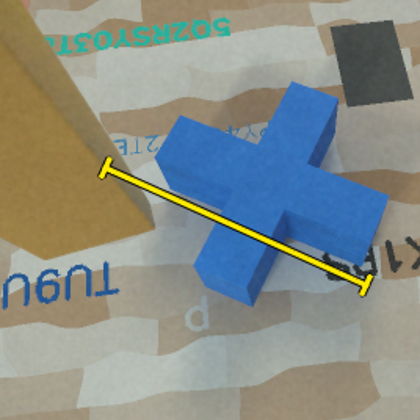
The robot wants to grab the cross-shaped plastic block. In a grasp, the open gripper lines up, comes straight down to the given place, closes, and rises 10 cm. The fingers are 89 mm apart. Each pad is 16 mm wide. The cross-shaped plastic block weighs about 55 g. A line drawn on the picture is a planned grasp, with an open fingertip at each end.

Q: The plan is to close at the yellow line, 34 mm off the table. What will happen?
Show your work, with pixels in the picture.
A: Open fingertips: (105, 167) and (366, 285)
Way in: clear.
Between the pads: nothing. They close 9 mm short of it.
Answer: The fingers miss it, and close on air.
